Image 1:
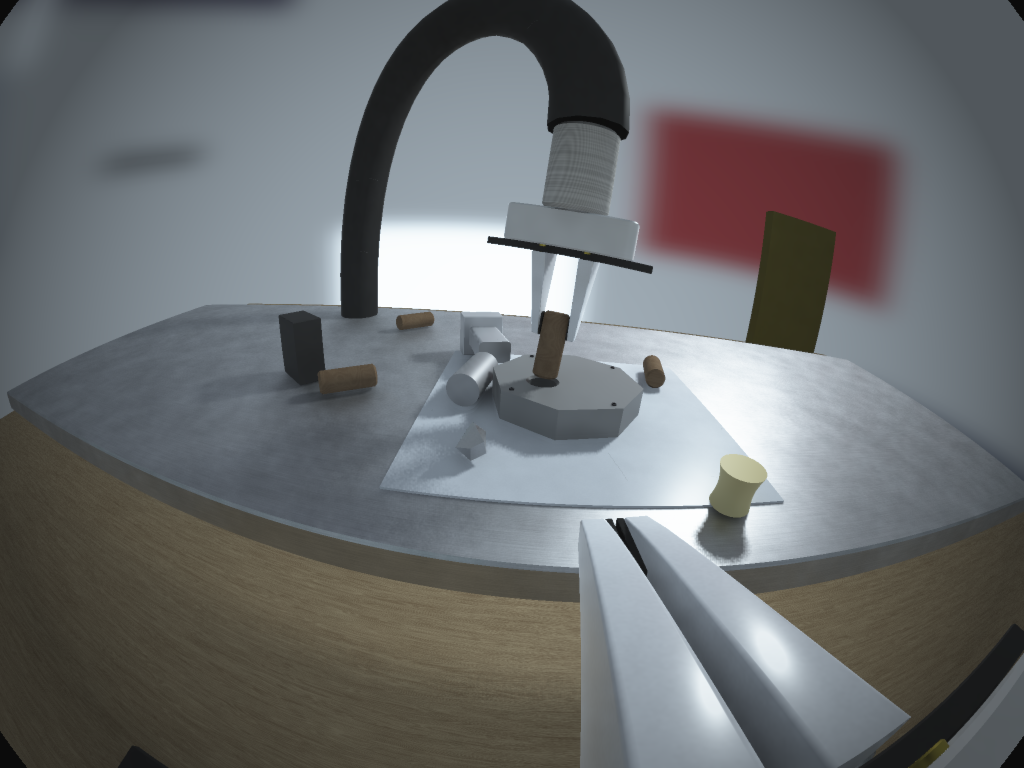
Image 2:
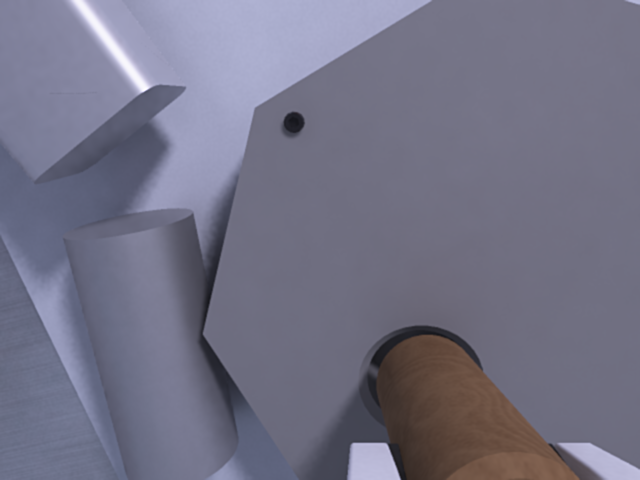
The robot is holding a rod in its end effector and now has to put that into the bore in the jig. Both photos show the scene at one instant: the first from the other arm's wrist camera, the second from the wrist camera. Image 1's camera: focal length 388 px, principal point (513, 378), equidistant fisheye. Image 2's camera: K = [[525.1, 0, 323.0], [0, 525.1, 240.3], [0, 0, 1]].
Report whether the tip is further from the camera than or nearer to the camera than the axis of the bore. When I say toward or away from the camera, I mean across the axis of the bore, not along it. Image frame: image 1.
further
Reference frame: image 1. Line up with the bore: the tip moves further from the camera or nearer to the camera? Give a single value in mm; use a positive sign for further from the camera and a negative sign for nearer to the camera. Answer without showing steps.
-2.2
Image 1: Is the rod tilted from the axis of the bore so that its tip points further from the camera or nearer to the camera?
nearer
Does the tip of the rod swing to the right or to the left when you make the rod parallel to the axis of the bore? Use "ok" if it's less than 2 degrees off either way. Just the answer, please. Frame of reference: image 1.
right
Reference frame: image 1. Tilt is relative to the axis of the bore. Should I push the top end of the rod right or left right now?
Left
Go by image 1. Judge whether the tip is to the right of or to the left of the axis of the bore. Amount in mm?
right, 1.0 mm
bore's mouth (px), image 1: (542, 381)
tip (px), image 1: (544, 376)
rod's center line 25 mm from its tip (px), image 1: (550, 346)
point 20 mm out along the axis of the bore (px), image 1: (545, 357)
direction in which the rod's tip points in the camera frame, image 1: [-0.19, 0.95, 0.23]
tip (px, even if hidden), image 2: (424, 380)
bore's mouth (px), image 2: (420, 382)
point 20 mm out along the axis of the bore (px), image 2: (432, 439)
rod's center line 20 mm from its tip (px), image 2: (446, 421)
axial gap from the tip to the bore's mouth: 3.3 mm
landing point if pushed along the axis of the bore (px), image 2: (423, 373)
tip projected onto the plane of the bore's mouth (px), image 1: (544, 380)
